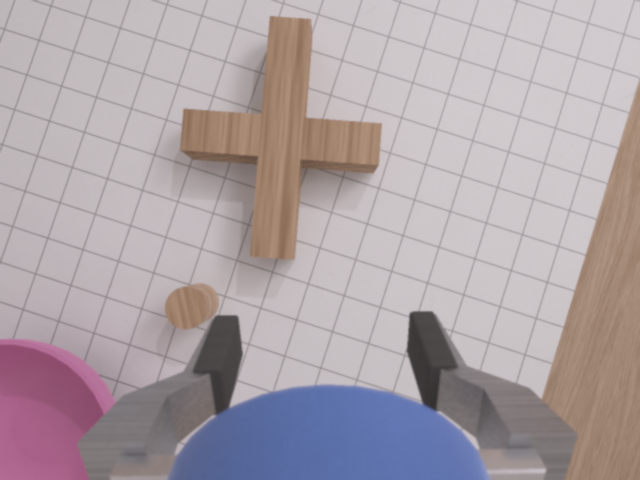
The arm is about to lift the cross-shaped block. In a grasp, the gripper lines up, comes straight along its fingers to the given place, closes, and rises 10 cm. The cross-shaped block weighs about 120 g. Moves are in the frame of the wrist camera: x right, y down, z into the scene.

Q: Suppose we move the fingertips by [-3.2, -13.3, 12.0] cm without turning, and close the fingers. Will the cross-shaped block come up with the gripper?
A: No.

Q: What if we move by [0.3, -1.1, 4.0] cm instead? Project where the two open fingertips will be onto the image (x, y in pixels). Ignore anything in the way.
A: [264, 289] and [394, 287]

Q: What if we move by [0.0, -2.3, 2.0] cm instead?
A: [250, 265] and [397, 262]

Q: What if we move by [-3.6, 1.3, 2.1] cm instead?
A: [159, 357] and [303, 354]

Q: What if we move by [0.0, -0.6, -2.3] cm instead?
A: [225, 333] and [424, 329]
